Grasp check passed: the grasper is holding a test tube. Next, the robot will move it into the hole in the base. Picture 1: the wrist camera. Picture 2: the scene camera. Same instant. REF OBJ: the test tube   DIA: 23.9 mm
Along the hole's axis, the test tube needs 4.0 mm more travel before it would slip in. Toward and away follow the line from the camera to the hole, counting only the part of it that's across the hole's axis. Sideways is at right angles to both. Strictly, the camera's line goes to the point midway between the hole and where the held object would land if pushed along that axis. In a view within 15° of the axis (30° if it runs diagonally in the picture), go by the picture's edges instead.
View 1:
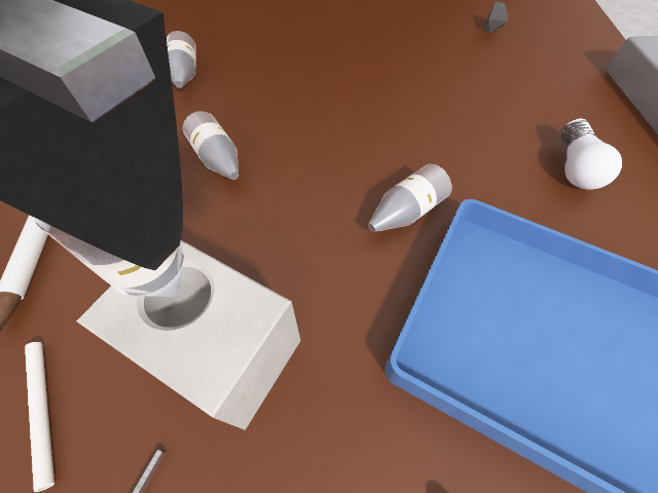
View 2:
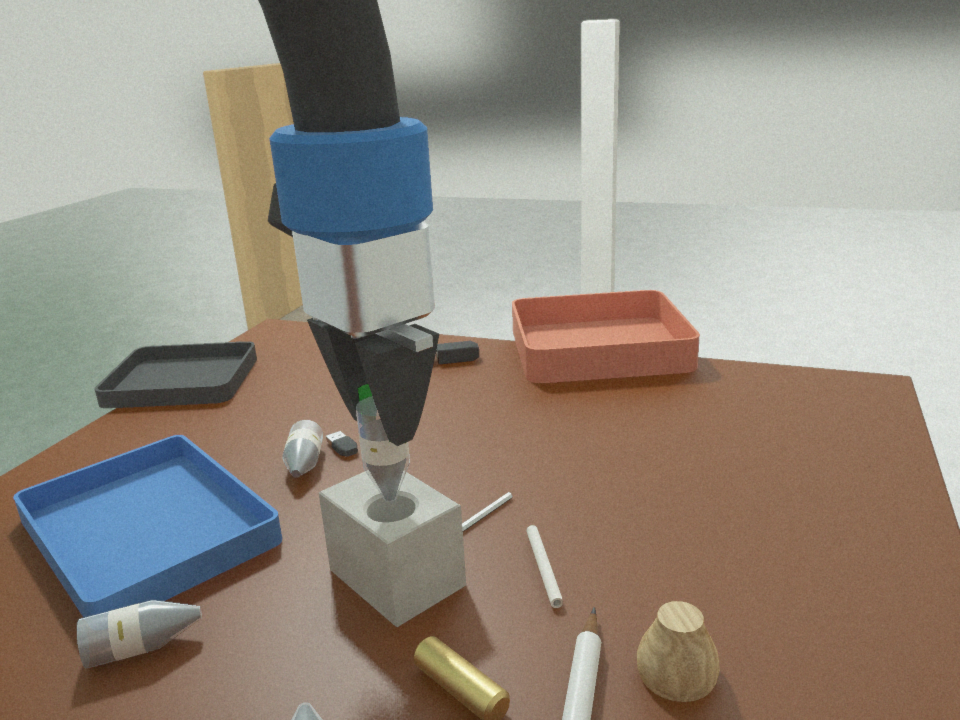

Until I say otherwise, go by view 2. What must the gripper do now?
It's lined up and straight, so guide it straight in.
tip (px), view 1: x=171, y=289
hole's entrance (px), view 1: x=175, y=293
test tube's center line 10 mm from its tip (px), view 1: x=160, y=277
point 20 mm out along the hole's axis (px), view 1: x=153, y=269
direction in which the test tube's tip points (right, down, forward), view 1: [0.00, 0.52, 0.85]
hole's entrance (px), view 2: x=390, y=506
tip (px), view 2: x=390, y=499
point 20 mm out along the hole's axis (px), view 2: x=387, y=472
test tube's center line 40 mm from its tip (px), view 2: x=383, y=431
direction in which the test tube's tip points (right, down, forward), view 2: [0.04, 0.92, 0.39]
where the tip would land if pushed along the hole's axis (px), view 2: x=391, y=505
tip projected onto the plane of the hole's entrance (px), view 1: x=175, y=293
